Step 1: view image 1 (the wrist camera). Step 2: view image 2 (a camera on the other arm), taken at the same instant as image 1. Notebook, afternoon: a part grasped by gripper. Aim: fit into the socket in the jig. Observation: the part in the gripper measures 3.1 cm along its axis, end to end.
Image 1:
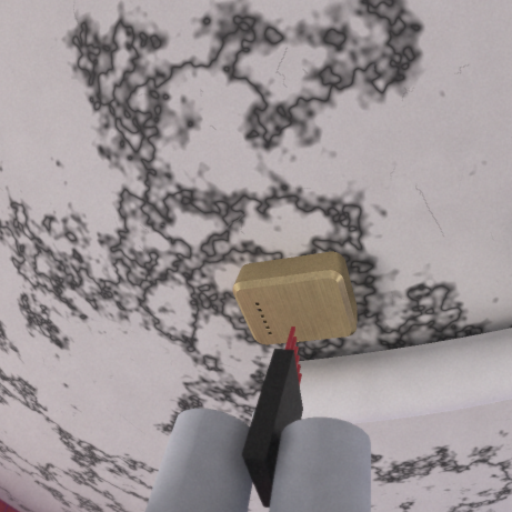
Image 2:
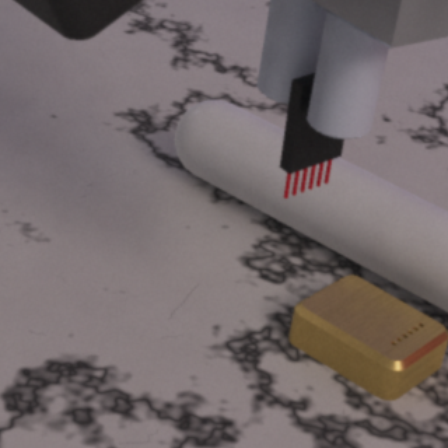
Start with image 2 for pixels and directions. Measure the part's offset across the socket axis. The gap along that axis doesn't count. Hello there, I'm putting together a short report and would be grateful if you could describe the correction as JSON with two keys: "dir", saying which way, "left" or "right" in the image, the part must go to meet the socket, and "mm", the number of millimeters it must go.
{"dir": "right", "mm": 32.6}
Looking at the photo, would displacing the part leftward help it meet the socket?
No
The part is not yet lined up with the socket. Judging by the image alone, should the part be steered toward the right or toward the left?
Toward the right
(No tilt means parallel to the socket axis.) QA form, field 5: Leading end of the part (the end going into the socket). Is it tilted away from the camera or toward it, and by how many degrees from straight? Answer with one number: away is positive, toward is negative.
4.4°
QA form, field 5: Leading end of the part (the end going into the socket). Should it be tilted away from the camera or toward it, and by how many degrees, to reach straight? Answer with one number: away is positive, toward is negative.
-4.4°
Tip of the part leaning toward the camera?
No
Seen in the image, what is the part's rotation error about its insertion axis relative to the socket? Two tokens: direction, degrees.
clockwise 10.1
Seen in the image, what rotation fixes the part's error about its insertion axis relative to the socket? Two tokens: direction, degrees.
anticlockwise 10.1
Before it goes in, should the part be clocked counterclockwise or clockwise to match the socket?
counterclockwise
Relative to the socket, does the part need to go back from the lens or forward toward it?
Back from the lens, 8.8 mm.
